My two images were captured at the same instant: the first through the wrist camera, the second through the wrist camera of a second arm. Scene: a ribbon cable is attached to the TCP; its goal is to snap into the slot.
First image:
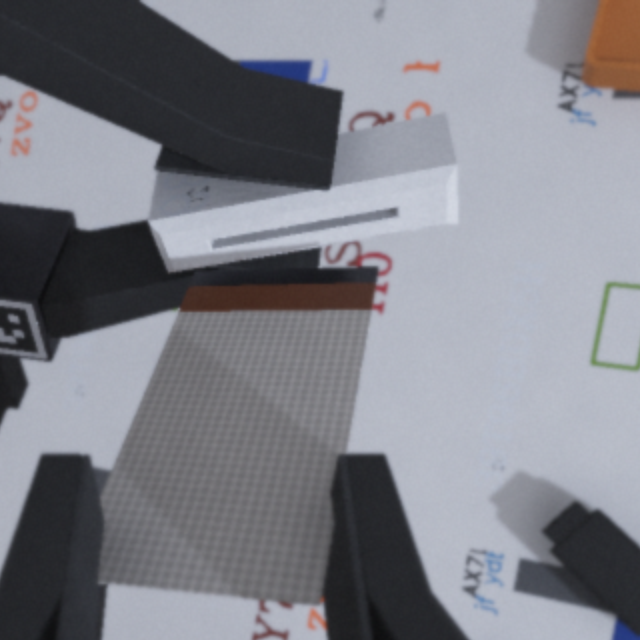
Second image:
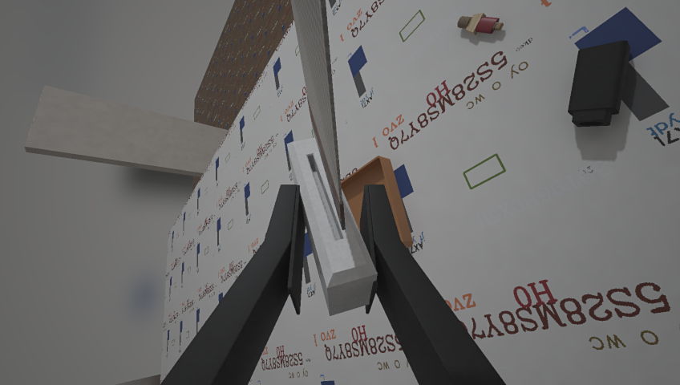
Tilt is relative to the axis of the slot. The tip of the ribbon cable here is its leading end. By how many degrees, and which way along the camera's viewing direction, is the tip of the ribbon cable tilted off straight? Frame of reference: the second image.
10° away from the camera

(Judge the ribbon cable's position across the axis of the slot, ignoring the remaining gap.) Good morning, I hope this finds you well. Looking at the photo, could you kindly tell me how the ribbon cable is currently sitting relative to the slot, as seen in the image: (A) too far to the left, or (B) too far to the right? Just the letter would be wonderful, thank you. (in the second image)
B

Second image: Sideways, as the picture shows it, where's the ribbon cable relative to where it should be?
Too far right

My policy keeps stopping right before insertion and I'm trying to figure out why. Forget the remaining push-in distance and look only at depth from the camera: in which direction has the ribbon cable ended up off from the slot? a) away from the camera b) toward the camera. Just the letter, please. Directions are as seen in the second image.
b

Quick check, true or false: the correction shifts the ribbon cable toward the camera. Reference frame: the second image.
False

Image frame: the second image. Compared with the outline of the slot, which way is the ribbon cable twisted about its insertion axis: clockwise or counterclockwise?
It's twisted clockwise.

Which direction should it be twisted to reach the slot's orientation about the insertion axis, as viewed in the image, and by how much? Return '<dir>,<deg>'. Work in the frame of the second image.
counterclockwise,2

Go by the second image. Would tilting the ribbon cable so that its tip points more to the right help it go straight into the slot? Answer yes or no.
no

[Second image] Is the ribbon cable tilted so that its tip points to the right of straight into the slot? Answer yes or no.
yes

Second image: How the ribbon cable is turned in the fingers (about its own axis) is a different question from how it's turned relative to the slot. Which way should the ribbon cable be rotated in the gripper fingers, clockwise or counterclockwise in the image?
Clockwise

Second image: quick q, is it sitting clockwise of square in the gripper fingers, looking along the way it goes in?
no
